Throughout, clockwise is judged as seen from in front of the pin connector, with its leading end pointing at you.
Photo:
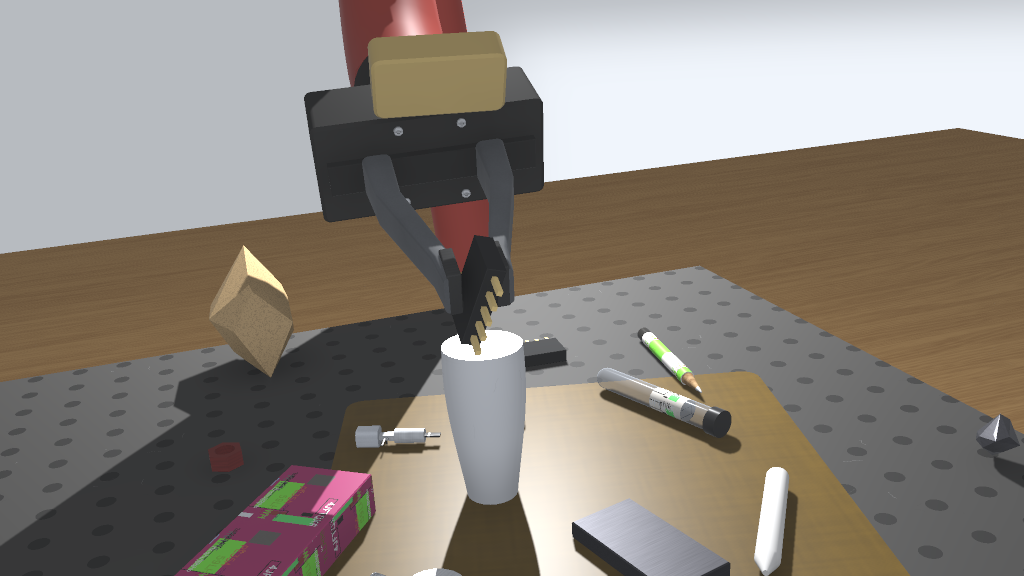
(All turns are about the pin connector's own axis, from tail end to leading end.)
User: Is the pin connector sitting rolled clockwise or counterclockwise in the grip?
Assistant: Clockwise
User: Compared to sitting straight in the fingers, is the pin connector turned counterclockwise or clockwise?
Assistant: Clockwise
